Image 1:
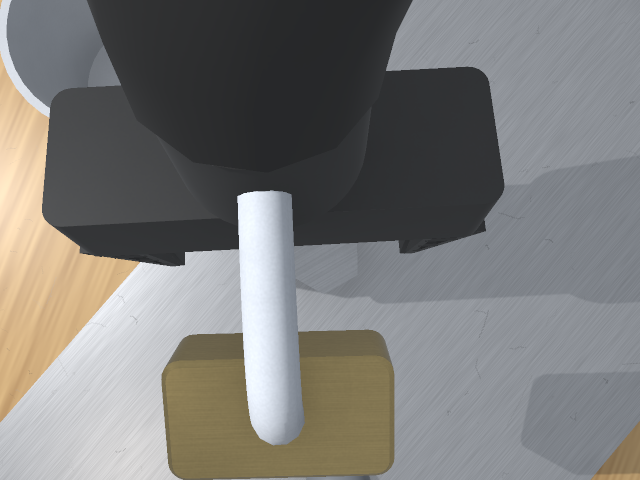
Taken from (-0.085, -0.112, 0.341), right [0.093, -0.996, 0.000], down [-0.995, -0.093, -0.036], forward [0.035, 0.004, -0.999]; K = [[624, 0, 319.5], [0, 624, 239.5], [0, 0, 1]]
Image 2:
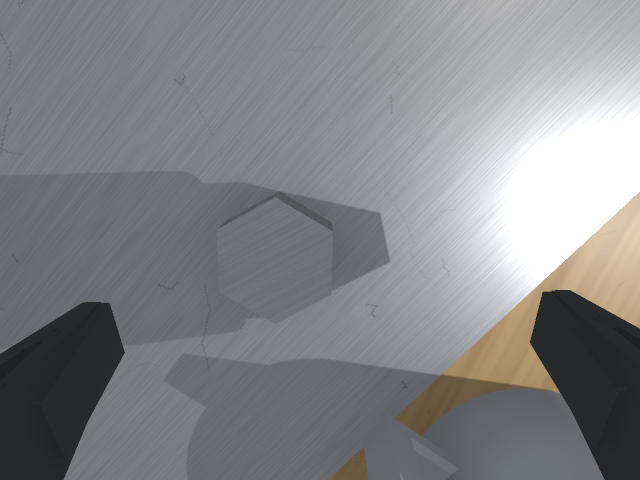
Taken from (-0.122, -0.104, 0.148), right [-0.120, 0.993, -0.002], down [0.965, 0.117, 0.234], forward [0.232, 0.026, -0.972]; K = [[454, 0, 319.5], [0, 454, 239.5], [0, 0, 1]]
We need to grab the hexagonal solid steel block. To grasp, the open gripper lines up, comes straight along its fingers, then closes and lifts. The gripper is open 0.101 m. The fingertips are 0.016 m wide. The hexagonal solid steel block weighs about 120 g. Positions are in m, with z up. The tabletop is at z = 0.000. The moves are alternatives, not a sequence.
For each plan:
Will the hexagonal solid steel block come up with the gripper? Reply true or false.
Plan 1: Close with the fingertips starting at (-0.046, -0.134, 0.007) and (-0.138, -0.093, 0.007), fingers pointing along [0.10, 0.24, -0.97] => true
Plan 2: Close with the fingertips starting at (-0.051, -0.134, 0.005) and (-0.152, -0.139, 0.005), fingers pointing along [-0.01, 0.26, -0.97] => false
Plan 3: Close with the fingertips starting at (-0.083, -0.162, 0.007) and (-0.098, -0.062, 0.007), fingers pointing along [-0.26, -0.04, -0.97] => true
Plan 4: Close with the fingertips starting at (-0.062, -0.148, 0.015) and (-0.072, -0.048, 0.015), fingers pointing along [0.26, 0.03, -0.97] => false
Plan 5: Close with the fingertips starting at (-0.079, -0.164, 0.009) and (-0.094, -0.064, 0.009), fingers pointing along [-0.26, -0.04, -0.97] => true
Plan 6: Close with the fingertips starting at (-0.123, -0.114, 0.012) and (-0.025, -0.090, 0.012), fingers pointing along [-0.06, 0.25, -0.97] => true
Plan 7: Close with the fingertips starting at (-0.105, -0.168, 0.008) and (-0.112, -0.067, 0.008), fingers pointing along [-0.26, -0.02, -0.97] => false
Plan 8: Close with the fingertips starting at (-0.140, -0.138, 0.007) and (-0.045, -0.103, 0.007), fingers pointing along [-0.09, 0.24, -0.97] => true
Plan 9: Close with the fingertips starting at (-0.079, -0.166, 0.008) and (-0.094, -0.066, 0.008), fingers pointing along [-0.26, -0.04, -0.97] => true
